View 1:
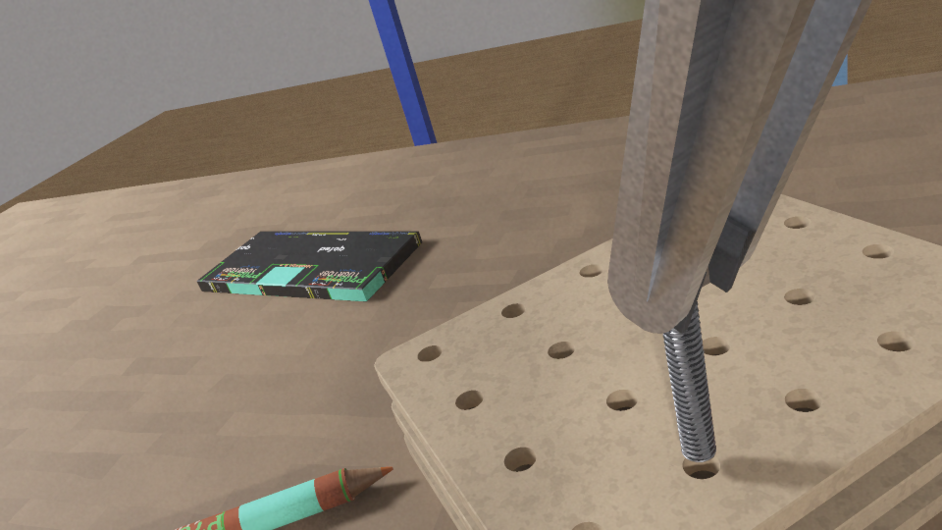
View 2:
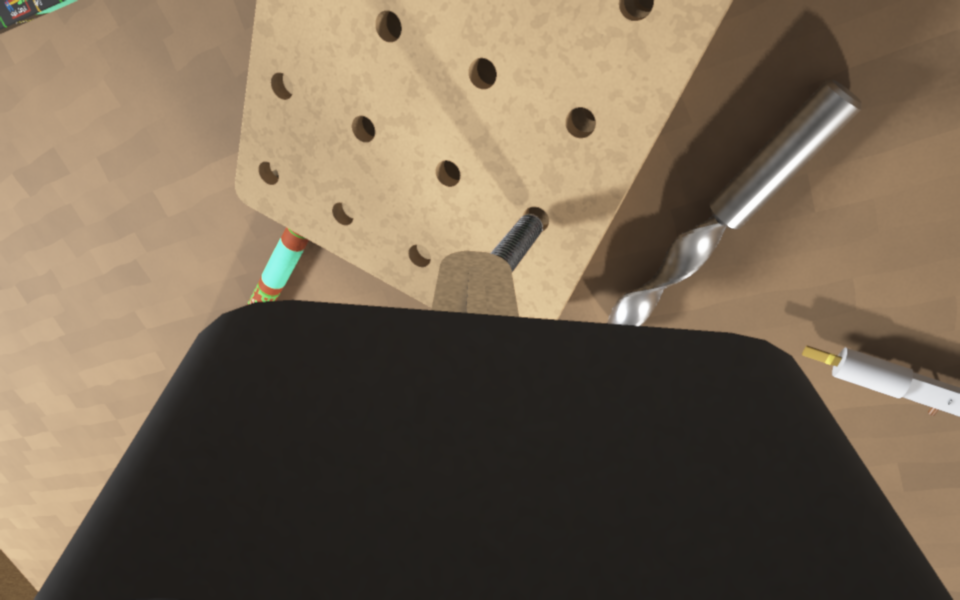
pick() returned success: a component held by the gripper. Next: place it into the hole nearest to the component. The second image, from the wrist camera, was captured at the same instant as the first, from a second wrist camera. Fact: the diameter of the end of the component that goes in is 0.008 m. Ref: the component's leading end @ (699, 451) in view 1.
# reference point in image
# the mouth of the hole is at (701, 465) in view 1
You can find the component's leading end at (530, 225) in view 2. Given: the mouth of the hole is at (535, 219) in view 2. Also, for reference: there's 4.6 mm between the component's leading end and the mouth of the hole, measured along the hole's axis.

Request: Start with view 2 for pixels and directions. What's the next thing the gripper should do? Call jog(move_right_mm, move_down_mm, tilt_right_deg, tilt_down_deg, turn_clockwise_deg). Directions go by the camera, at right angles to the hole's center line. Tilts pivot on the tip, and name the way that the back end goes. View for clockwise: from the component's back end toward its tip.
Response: jog(0.0, 0.0, 0, 0, 0)
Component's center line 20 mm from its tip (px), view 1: (689, 385)
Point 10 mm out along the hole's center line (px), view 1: (696, 434)
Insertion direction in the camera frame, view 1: [0.26, 0.84, 0.47]
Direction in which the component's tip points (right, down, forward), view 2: [0.37, -0.48, 0.80]
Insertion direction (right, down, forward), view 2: [0.37, -0.48, 0.80]
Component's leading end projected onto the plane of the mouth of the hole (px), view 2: (535, 219)
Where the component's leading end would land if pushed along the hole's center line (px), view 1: (701, 465)

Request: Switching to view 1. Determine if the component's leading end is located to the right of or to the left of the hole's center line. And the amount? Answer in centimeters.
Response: 0.00 cm
